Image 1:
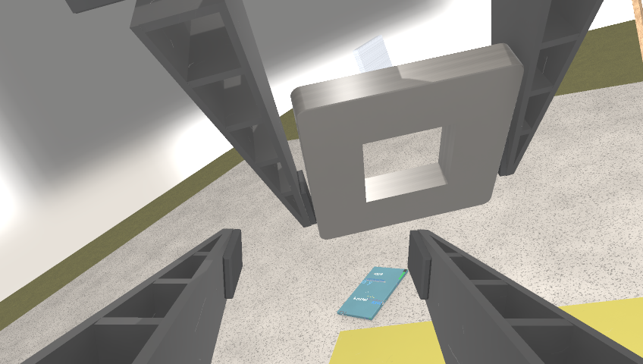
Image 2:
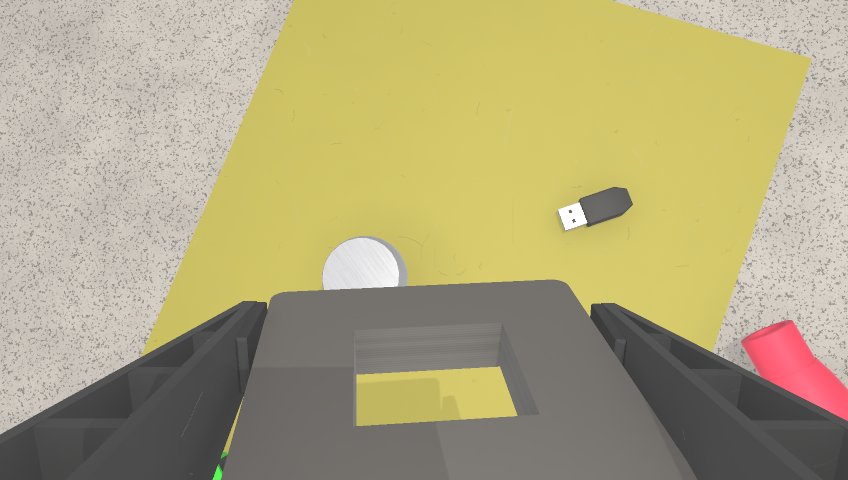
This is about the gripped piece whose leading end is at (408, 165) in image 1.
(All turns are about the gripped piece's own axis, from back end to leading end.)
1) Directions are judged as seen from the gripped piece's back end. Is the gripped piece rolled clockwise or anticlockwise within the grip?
anticlockwise
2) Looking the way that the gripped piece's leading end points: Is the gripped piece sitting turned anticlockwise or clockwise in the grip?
anticlockwise
